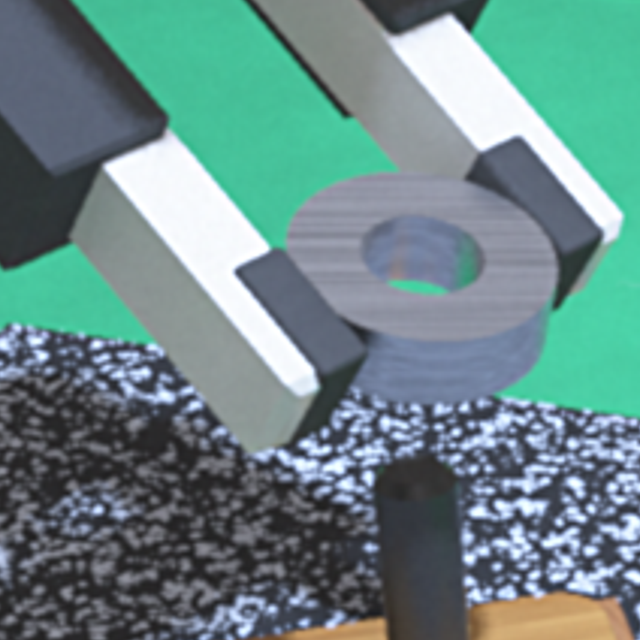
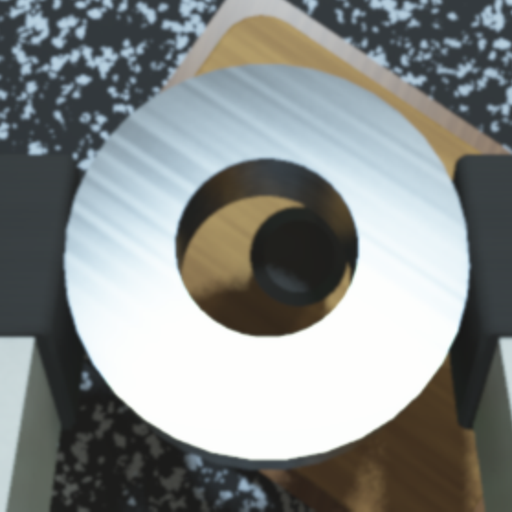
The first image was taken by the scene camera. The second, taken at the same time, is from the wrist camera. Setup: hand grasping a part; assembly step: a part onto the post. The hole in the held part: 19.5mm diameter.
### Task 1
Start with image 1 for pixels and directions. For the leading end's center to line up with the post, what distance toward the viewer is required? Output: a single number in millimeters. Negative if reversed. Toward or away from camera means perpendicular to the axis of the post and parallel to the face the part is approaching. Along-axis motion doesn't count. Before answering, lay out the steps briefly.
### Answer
Leading end at (413, 319), post at (414, 468)
Gap along the axis ≈ 24.3 mm
Pushed straight on, it lands at (424, 452)
Its miss has a component of 15.0 px away from the viewer
Scale that way ≈ 3.06 px/mm
Offset = 15.0 / 3.06 = 4.9 mm
Answer: 4.9

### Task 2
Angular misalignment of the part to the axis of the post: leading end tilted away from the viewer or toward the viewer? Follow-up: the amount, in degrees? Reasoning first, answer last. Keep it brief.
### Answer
If it were straight, the part would be seen about 63° from end-on
It's seen about 51° from end-on
Its tail end leans 63 - 51 = 12° toward the viewer, so its leading end points away from the viewer
Answer: 12 degrees away

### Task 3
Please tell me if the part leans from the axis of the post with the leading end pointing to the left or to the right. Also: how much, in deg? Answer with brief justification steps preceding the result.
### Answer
Leading end at (413, 319)
10 mm back along its center line: (420, 270)
If it were straight, that would be at (408, 262)
The difference has a component of 11.0 px to the right
At about 6.44 px/mm, that's 11.0 / 6.44 = 1.7 mm
Its tail end leans asin(1.7 / 10) = 10° that way, so its leading end points to the left
Answer: 10 degrees left
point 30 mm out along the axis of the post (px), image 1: (400, 302)
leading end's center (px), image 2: (265, 276)
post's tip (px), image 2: (299, 255)
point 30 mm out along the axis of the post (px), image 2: (307, 255)
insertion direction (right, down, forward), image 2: [0.01, 0.17, 0.98]
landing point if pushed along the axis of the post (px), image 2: (265, 273)
